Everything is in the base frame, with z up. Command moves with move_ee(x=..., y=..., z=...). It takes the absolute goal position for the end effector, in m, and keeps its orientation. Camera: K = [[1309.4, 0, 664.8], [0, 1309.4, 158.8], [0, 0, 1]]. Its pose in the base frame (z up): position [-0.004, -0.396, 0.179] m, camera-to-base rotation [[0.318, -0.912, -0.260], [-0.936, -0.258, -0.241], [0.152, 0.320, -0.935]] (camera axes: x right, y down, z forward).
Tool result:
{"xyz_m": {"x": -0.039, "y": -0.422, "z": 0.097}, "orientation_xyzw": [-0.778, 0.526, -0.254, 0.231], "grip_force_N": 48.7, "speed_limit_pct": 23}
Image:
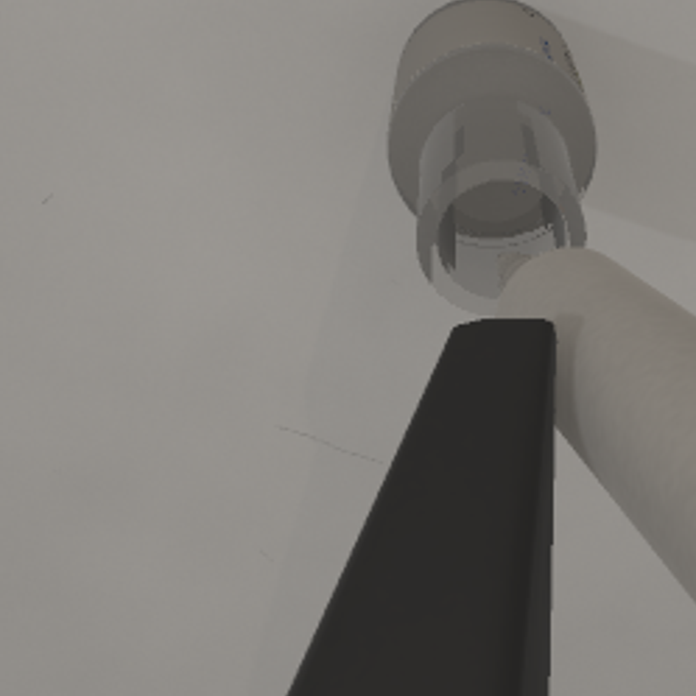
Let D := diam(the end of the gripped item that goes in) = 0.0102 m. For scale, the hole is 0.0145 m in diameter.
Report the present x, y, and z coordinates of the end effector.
{"x": -0.039, "y": -0.422, "z": 0.097}
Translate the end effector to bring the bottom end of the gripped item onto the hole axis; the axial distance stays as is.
move_ee(x=-0.041, y=-0.423, z=0.097)
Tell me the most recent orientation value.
[-0.778, 0.526, -0.254, 0.231]
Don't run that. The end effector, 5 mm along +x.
move_ee(x=-0.034, y=-0.422, z=0.097)
